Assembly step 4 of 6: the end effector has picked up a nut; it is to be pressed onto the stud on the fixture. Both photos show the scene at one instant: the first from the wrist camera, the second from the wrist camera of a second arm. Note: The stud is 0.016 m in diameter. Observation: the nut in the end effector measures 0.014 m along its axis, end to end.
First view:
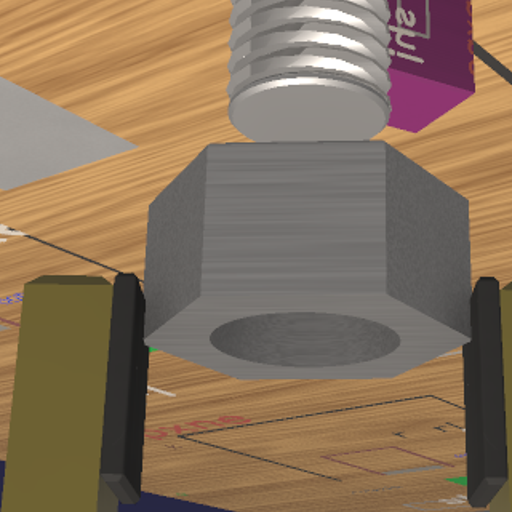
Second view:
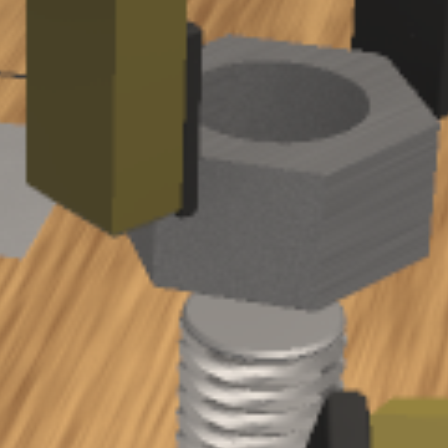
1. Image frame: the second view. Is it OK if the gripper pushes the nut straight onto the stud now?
Yes. It's lined up and straight, so push it straight on.
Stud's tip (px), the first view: (308, 119)
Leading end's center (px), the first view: (307, 199)
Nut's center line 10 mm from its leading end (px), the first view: (305, 302)
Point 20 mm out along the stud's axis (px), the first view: (306, 322)
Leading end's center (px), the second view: (268, 234)
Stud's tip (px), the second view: (264, 311)
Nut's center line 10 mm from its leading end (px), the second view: (273, 136)
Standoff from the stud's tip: 8.2 mm
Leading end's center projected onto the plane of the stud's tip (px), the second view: (264, 311)
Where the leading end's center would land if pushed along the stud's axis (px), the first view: (308, 119)

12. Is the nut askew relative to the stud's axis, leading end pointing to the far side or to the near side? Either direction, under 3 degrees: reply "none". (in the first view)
none
